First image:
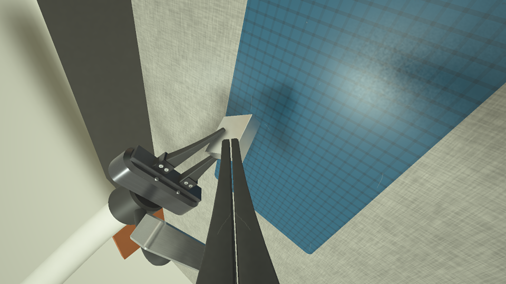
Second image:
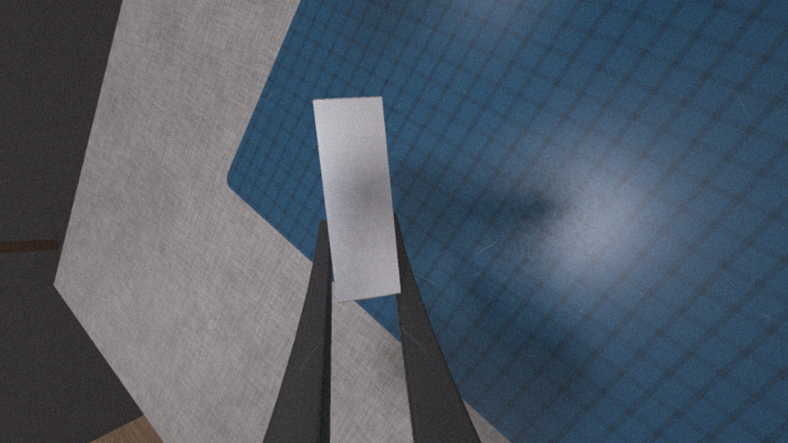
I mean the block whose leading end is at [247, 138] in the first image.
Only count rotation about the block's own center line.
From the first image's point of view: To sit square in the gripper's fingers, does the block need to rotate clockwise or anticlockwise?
Clockwise
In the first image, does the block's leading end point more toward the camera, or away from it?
Toward
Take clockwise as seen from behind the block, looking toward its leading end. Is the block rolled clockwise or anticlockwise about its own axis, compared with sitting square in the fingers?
Clockwise
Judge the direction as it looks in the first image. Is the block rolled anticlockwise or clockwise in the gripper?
Anticlockwise
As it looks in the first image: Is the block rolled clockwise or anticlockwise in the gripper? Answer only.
Anticlockwise
